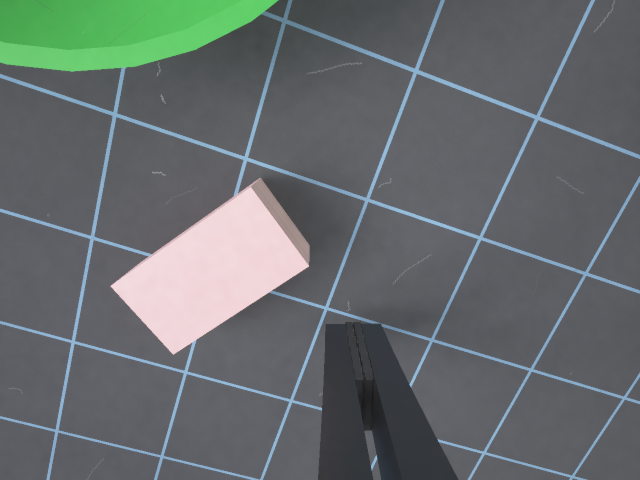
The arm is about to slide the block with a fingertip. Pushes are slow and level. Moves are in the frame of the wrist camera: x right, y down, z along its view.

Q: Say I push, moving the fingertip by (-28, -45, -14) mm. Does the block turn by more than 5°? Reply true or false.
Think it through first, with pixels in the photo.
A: The push goes from (352, 343) to (252, 193).
In the photo, it goes mostly up.
The center of mass is at (217, 264).
The push's line passes right of the center of mass.
Pushing up, right of the center of mass, turns it counterclockwise.
Answer: true
